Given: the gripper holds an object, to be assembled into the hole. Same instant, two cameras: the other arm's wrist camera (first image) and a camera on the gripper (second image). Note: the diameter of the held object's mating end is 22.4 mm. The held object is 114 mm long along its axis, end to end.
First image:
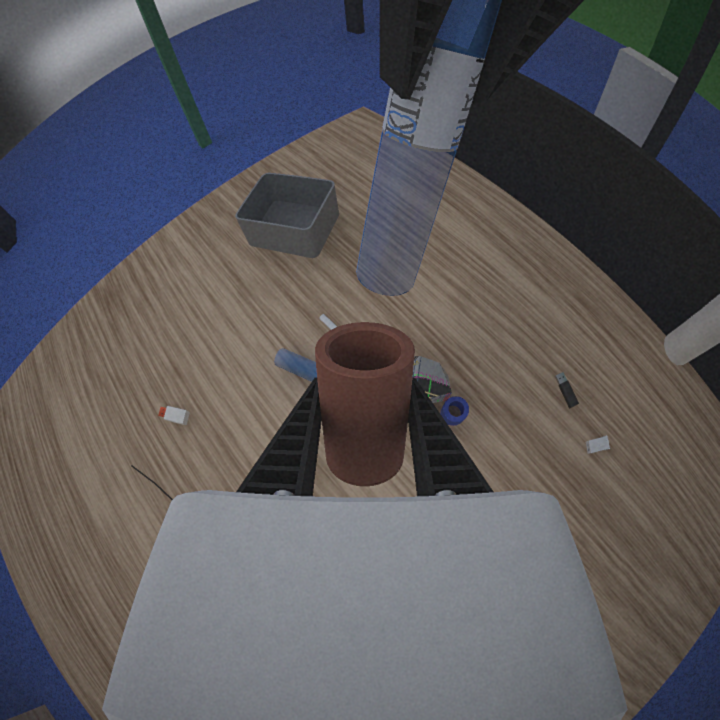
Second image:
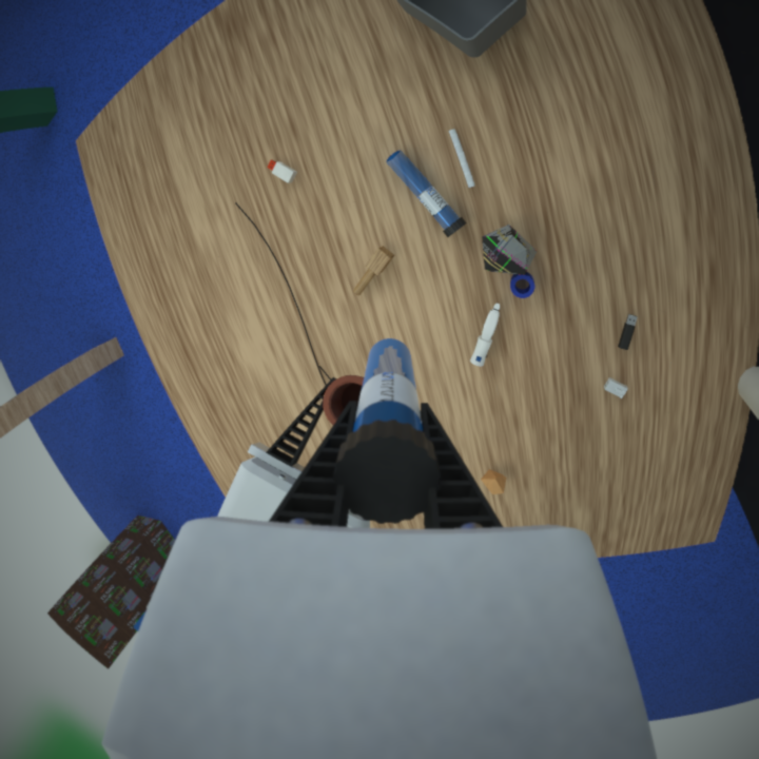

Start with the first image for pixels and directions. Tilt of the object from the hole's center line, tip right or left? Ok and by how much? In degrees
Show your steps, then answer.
Tip at (385, 277)
50 mm back along its center line: (415, 155)
If it were straight, that would be at (388, 143)
The difference has a component of 25.0 px right
At about 3.18 px/mm, that's 25.0 / 3.18 = 7.9 mm
Its back end leans asin(7.9 / 50) = 9° that way, so its tip points left
=> Left, 9°
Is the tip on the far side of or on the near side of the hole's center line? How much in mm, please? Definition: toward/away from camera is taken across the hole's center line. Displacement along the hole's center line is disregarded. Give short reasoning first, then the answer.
Tip at (385, 277), hole at (364, 346)
Gap along the axis ≈ 10.7 mm
Pushed straight in, it lands at (384, 302)
Its miss has a component of 44.0 px to the far side
Scale that way ≈ 1.39 px/mm
Offset = 44.0 / 1.39 = 31.7 mm
=> Far side, 31.7 mm
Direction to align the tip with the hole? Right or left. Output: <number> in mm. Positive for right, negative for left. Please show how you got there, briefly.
Tip at (385, 277), hole at (364, 346)
Gap along the axis ≈ 10.7 mm
Pushed straight in, it lands at (384, 302)
Its miss has a component of 18.7 px right
Scale that way ≈ 2.82 px/mm
Offset = 18.7 / 2.82 = 6.6 mm
=> -6.6
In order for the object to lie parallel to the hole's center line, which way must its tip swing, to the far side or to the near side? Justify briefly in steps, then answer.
If it were straight, the object would be seen about 67° from end-on
It's seen about 50° from end-on
Its back end leans 67 - 50 = 17° to the near side, so its tip points to the far side
=> Near side
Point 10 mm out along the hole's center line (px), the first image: (364, 319)
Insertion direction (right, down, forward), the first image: [0.00, 0.81, 0.59]
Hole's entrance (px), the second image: (351, 403)
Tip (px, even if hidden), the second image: (389, 358)
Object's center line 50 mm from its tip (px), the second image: (389, 393)
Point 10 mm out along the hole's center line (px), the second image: (349, 404)
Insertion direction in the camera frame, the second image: [0.01, 0.00, 1.00]
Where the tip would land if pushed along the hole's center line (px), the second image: (389, 359)
